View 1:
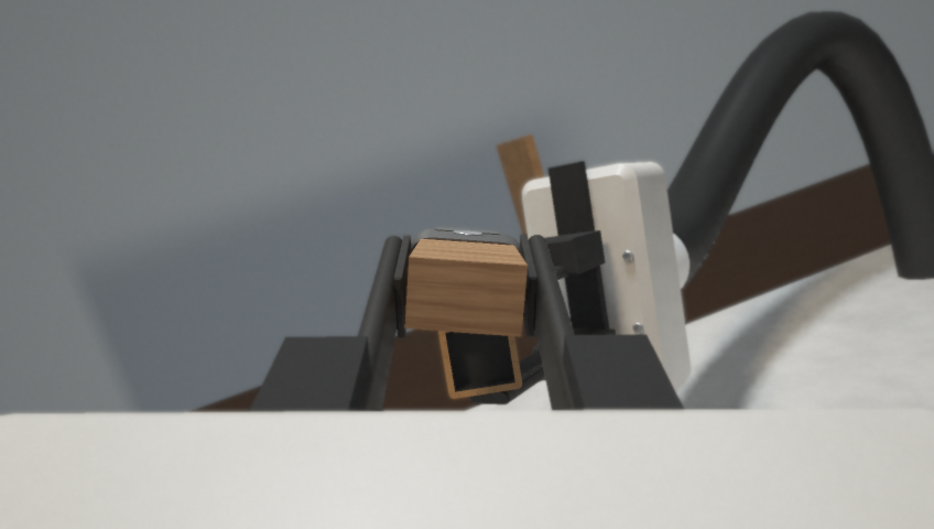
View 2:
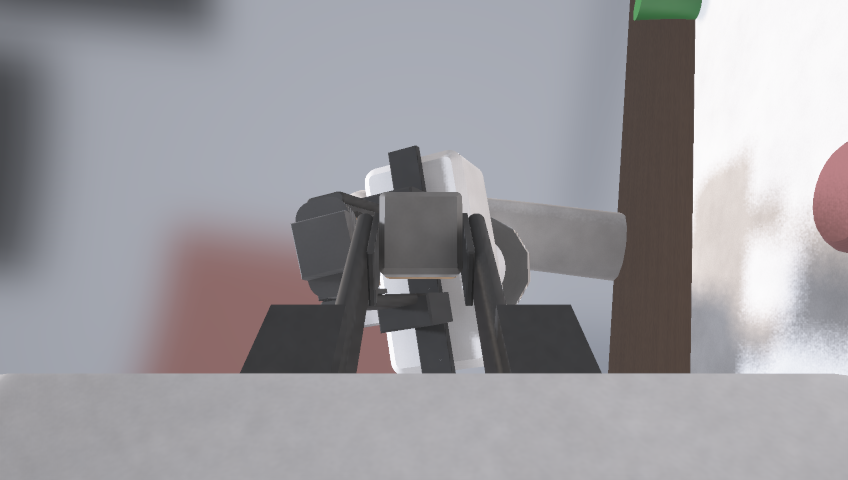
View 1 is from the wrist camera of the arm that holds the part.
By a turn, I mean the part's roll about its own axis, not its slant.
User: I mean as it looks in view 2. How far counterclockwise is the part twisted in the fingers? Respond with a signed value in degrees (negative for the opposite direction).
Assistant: 4
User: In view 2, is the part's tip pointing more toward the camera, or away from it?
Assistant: Toward
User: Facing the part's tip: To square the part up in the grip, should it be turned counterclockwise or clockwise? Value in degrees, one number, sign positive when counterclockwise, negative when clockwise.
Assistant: -4
